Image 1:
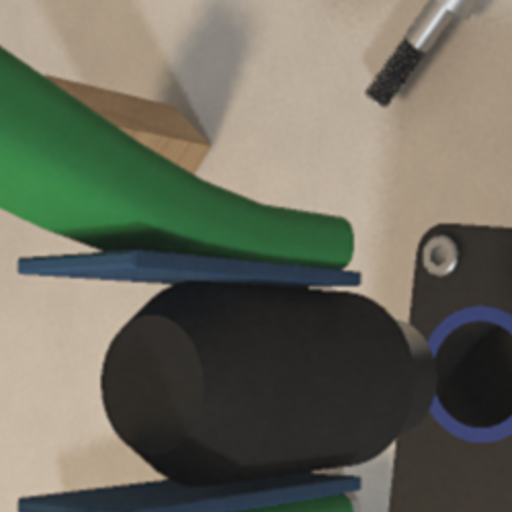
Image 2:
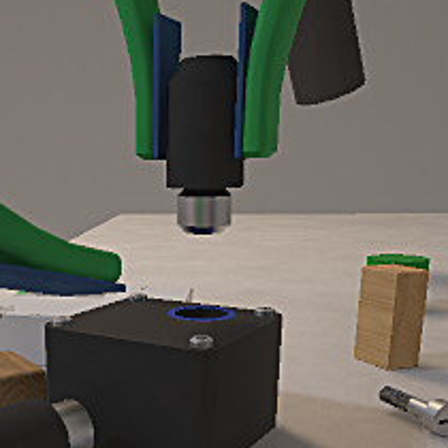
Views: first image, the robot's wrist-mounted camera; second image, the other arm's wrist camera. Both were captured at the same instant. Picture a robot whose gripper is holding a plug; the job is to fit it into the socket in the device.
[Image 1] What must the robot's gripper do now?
It's lined up and straight, so slide it straight in.
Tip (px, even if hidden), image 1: [393, 377]
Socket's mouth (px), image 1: [479, 374]
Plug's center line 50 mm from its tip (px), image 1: [156, 384]
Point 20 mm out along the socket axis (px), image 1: [416, 376]
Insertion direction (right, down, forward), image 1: [0.59, 0.00, 0.80]
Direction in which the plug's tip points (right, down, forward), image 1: [0.59, 0.00, 0.80]
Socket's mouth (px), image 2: [201, 313]
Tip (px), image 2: [203, 232]
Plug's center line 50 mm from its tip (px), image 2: [208, 62]
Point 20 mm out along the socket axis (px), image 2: [202, 252]
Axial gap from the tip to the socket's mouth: 2.63 cm
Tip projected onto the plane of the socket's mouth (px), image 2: [201, 313]
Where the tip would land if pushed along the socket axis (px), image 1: [479, 374]
